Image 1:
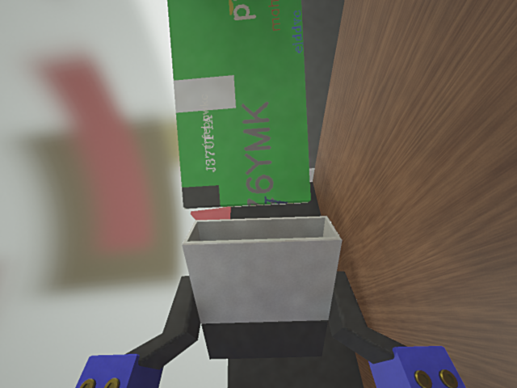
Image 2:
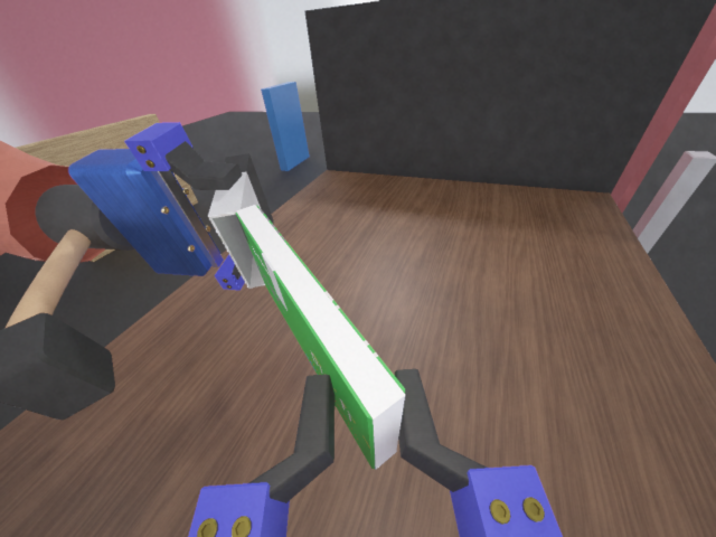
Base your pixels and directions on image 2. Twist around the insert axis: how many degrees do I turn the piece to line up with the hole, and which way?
2°, counterclockwise
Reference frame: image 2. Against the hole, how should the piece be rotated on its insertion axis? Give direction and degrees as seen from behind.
Anticlockwise 2°
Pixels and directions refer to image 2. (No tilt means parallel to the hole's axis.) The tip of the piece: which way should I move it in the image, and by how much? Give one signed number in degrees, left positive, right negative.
-19°
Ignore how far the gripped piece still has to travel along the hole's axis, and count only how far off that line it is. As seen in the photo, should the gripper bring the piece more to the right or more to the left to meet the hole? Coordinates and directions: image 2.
It should bring it more to the left.
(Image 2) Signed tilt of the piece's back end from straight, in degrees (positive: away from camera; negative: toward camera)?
-10°
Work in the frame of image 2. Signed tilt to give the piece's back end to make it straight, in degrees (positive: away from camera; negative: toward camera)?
+10°
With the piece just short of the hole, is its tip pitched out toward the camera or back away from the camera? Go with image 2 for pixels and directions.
Back away from the camera
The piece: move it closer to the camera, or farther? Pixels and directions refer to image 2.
Farther
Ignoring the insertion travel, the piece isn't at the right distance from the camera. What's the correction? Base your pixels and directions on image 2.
Move it farther from the camera.
